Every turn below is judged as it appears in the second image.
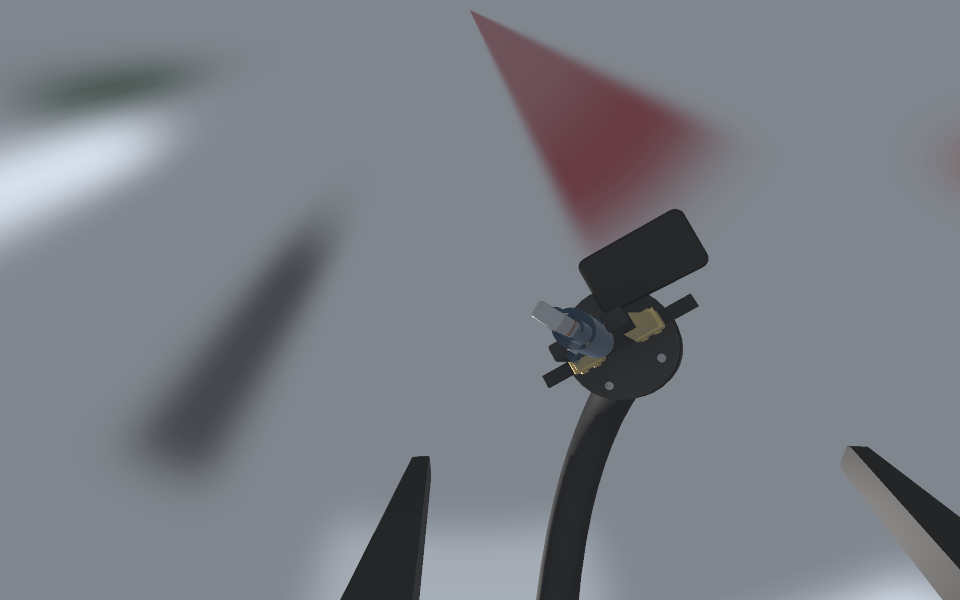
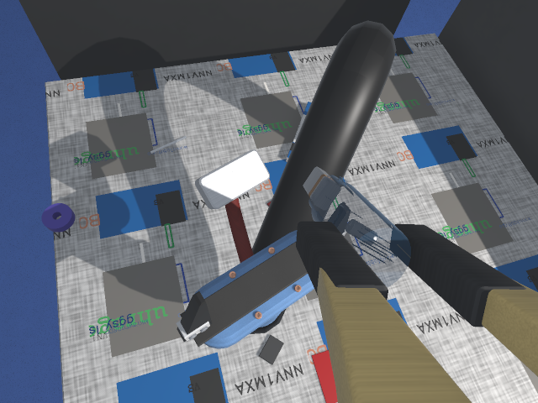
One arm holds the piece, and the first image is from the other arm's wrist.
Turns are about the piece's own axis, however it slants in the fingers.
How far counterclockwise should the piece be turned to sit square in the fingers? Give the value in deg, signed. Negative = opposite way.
28
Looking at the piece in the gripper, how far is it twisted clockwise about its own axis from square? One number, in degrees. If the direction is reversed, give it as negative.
28
